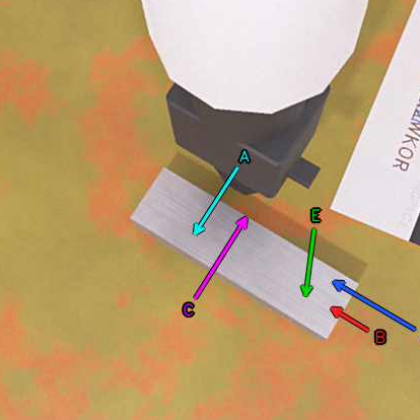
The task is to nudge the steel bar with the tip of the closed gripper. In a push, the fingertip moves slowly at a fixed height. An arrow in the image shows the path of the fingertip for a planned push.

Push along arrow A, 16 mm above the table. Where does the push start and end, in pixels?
From (237, 168) to (195, 233)

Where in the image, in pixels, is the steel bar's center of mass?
(242, 254)

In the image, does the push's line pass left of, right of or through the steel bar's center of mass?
Left of it

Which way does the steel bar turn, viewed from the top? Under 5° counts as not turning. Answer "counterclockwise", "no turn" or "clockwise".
counterclockwise
